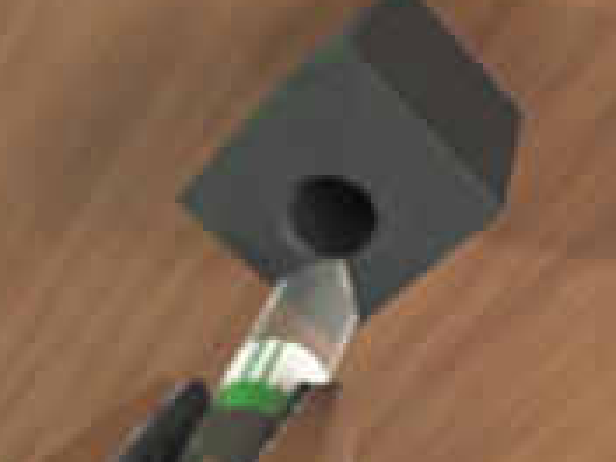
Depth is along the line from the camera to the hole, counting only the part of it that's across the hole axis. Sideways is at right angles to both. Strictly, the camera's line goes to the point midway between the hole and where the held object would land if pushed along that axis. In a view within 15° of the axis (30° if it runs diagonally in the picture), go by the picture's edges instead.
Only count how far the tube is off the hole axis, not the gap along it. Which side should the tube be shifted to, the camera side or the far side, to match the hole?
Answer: The camera side, 1.4 mm.
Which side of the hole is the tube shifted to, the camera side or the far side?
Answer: The far side, 1.4 mm.
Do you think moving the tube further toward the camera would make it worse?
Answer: No
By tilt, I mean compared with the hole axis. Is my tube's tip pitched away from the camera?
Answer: No.
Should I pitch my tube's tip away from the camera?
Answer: Yes.
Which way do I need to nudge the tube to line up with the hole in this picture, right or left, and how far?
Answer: Left, 3.5 mm
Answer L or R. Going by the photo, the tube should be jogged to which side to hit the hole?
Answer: L
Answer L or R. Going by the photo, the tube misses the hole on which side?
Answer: R
